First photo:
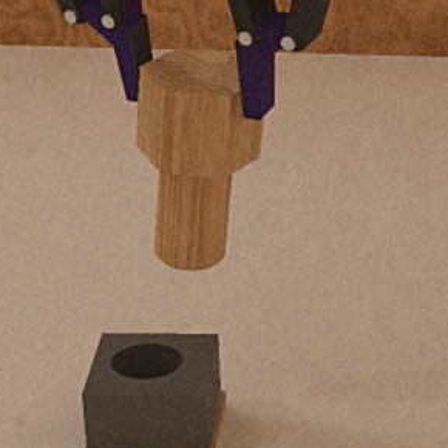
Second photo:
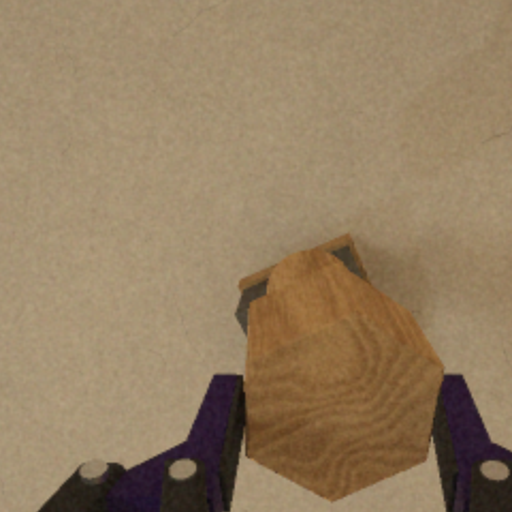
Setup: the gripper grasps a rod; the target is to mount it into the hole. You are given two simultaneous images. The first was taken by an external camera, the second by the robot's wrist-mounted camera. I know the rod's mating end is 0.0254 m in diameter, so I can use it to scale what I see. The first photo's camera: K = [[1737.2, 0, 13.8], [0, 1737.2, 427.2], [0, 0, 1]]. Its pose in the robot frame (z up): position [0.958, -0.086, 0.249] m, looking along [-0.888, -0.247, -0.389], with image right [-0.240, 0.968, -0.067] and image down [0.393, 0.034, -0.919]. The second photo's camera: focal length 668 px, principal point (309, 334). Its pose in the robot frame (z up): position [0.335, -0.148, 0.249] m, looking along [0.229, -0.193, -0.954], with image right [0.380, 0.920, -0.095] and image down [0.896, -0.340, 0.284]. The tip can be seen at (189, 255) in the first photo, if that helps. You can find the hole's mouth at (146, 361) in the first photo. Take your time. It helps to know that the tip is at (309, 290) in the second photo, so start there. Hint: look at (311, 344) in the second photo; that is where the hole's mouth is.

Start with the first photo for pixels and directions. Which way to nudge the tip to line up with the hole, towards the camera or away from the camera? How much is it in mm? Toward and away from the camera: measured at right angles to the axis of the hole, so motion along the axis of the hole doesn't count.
towards, 25.3 mm

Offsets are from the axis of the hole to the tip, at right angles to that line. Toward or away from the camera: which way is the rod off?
Away from the camera

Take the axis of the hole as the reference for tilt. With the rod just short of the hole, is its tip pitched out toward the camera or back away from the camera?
Back away from the camera

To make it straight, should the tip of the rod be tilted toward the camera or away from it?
The tip should be tilted 4° toward the camera.

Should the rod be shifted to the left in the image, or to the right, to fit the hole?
It should be shifted to the left.

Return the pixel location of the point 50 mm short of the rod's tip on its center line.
(199, 126)

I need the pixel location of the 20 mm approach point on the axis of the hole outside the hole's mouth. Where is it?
(143, 311)

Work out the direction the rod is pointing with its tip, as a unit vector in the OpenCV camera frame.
[-0.01, 0.82, 0.57]

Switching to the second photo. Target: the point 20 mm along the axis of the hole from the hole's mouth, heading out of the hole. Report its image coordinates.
(309, 371)

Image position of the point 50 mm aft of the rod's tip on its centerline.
(330, 367)

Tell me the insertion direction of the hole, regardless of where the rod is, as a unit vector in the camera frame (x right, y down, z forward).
[0.04, -0.41, 0.91]

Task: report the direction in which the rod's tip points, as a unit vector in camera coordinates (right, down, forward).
[-0.09, -0.40, 0.91]

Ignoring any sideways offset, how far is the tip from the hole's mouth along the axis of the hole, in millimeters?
28.1 mm

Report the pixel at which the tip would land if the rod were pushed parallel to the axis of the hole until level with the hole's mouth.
(312, 260)

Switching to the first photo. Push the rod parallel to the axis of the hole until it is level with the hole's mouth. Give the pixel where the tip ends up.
(192, 324)
